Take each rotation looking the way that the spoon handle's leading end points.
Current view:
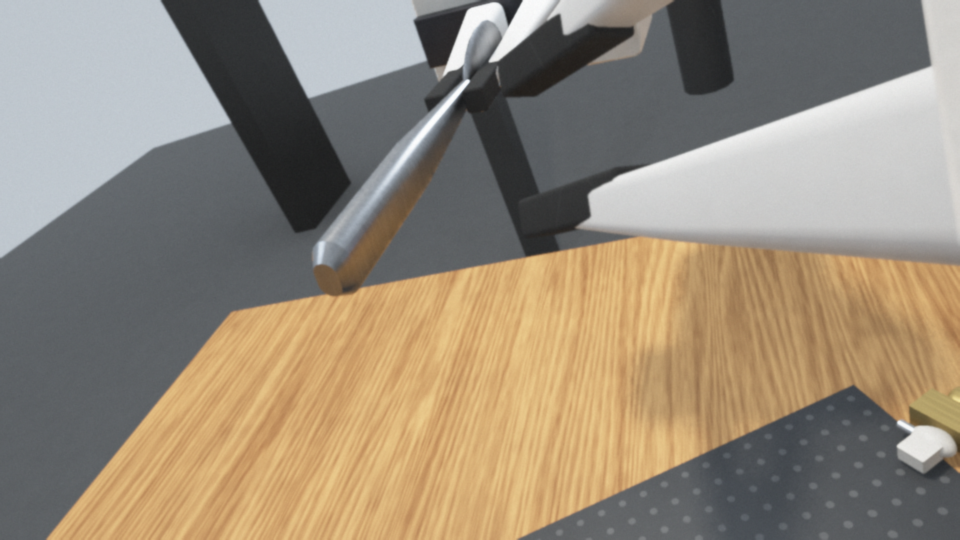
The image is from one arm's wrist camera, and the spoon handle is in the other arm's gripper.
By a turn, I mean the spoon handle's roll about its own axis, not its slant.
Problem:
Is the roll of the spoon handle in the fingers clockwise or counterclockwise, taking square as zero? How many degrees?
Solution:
7.9° counterclockwise
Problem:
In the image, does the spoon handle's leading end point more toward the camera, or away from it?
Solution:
toward
